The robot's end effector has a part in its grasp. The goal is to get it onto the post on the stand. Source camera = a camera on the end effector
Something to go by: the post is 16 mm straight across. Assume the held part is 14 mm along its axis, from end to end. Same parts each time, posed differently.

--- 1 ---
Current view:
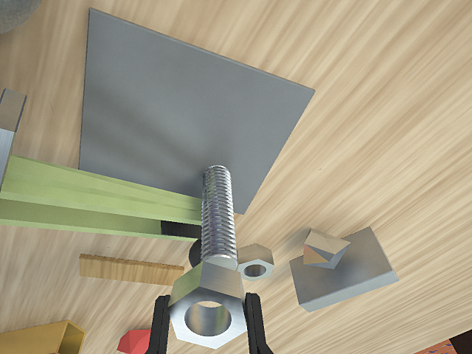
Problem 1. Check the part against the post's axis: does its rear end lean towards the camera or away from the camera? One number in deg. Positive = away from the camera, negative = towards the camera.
-19
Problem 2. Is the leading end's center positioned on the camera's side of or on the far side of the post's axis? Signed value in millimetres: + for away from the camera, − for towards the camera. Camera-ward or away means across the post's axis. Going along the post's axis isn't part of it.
0.7
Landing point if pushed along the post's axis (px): (210, 267)
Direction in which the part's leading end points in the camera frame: [0.00, -0.37, 0.93]

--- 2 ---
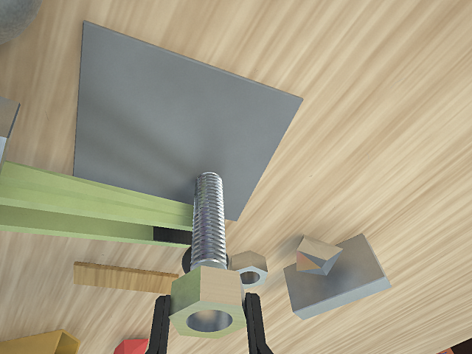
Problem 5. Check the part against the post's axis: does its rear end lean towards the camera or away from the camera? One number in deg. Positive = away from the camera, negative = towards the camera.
0
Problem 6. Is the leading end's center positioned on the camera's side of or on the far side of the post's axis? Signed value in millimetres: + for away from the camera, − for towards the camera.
-3.7
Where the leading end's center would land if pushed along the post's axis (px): (209, 266)
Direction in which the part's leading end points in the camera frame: [-0.07, -0.63, 0.78]

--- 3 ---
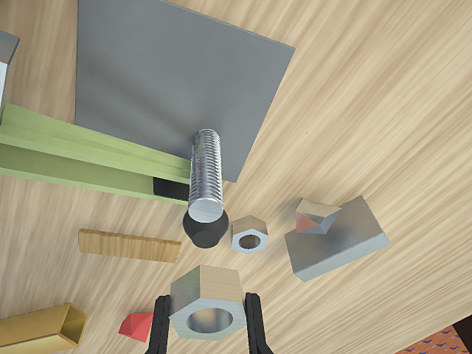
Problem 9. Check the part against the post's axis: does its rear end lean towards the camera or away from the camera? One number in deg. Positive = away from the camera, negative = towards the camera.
-4
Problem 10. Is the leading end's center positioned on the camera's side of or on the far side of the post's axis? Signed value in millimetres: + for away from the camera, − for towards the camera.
13.6
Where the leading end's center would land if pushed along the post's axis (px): (208, 232)
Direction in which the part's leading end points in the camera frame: [-0.11, -0.58, 0.81]

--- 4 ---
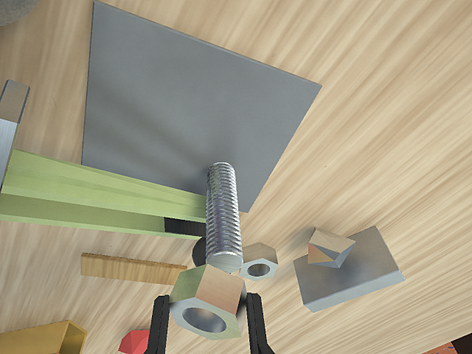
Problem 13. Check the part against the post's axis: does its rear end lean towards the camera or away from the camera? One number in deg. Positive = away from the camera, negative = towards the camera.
-2
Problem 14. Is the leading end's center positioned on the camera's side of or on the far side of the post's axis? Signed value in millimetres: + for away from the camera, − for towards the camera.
2.1
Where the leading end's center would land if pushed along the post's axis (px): (214, 267)
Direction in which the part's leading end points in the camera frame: [0.24, -0.60, 0.76]

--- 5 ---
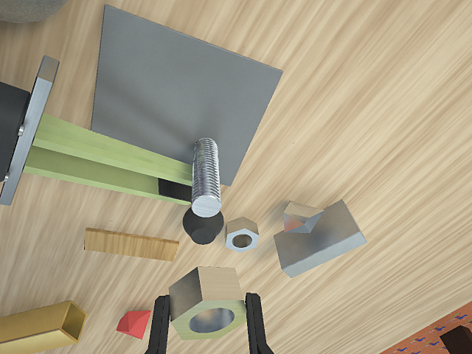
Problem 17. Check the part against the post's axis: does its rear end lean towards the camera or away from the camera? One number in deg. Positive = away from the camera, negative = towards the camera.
1
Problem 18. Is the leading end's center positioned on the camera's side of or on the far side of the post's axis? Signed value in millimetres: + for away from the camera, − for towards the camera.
0.0
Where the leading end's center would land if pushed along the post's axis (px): (206, 207)
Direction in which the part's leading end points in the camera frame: [-0.22, -0.60, 0.77]

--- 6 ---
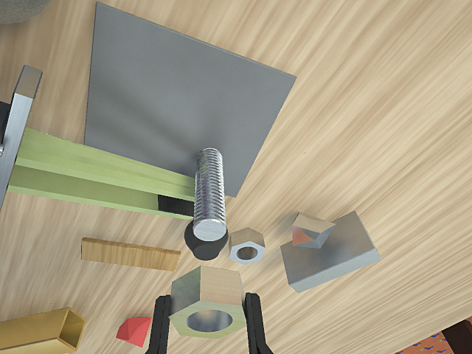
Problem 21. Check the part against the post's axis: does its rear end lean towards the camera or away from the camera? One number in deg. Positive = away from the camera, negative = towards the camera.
0
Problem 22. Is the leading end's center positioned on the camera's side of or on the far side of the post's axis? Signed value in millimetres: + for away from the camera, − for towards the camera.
0.0
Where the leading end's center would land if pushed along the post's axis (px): (209, 231)
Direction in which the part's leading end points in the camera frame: [-0.07, -0.63, 0.78]

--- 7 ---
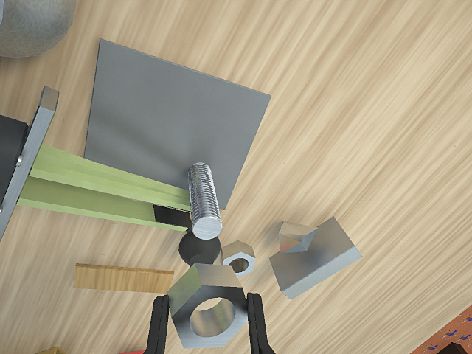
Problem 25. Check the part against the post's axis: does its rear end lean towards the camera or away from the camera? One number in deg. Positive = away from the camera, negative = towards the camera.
-12
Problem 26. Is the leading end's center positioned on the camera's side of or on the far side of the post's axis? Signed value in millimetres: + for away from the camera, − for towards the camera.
-3.0
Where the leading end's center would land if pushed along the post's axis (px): (198, 225)
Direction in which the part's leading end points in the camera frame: [-0.31, -0.30, 0.90]

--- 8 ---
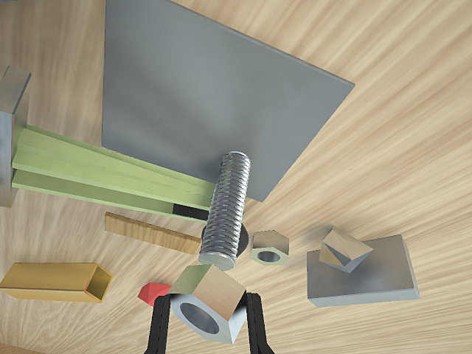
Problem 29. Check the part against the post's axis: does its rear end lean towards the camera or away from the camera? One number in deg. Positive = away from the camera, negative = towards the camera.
-8
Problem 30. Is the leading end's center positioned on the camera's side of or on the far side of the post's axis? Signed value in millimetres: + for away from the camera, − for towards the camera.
1.0
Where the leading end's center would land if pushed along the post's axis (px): (222, 265)
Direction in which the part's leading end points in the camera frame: [0.46, -0.54, 0.70]
